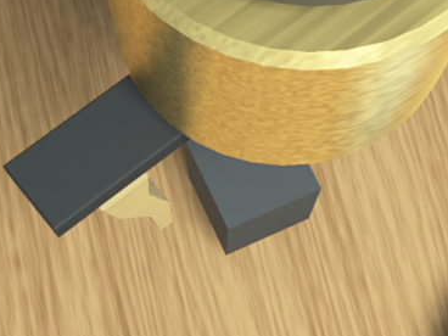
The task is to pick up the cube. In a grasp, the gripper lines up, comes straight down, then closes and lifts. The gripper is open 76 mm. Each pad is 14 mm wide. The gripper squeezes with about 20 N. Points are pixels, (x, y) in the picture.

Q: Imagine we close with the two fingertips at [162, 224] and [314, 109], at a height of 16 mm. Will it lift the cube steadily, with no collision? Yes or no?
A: Yes
